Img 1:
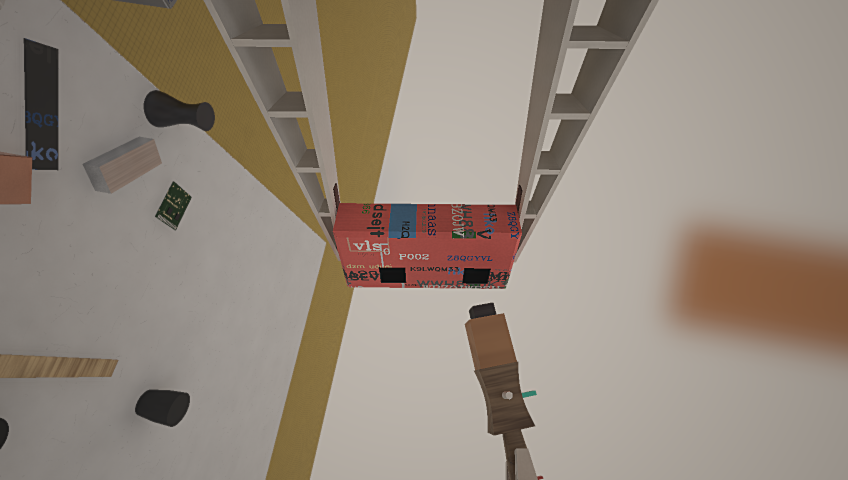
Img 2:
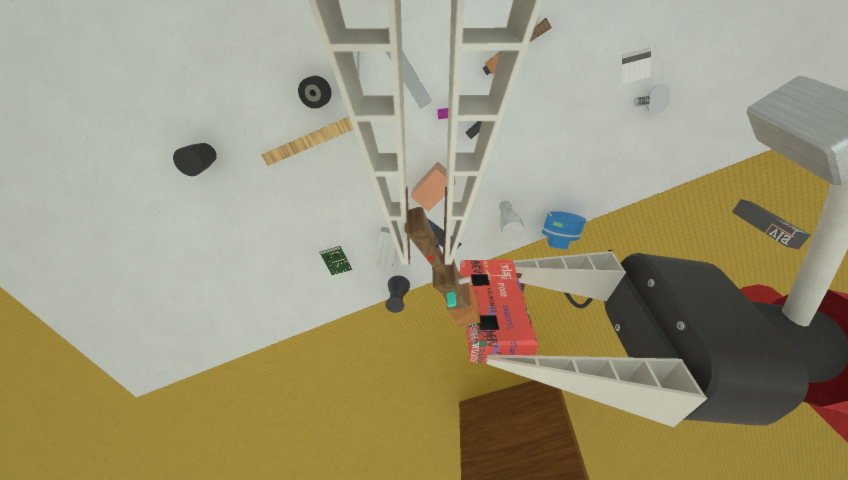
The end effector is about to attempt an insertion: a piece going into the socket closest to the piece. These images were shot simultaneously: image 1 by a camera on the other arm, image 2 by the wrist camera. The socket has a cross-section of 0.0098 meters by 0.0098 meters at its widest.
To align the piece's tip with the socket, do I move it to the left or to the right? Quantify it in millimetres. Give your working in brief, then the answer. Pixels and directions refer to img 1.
Tip at [480, 306], socket at [476, 276]
Gap along the axis ≈ 7.4 mm
Pushed straight in, it lands at [479, 290]
Its miss has a component of 1.5 px to the right
Scale that way ≈ 2.48 px/mm
Offset = 1.5 / 2.48 = 0.6 mm
So: 0.6 mm left
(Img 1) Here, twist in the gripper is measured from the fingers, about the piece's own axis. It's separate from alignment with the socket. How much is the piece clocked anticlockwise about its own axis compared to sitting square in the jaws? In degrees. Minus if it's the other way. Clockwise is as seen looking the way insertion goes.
1
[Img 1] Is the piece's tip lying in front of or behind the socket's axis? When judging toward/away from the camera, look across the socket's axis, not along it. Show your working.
Img 1: tip at [480, 306], socket at [476, 276]
Img 2: tip at [470, 316], socket at [488, 322]
Let g be the gap along the axis, d the offset away from img 1's camera, and s the offset to the right in img 1
s ≈ 0.6 mm
In img 1 it looks 12.1 mm out along the axis: 0.81 g + 0.59 d = 12.1
In img 2 it looks -9.3 mm across the axis (right is positive): -0.91 d + 0.41 s = -9.3
Solving: g = 7.3 mm, d = 10.5 mm
So: behind
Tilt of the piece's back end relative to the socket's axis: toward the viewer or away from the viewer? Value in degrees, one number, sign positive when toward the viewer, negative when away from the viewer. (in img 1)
-22
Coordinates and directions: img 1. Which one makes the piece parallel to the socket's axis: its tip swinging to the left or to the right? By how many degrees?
8 deg right
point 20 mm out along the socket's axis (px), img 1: [480, 321]
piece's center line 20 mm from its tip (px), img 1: [493, 357]
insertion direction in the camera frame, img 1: [0.01, -0.75, 0.66]
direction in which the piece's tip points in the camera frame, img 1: [-0.19, -0.92, 0.35]
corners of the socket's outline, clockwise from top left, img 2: [477, 315], [495, 315], [498, 329], [480, 329]
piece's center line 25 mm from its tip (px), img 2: [456, 293]
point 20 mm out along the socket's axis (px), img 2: [492, 296]
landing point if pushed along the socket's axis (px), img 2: [469, 326]
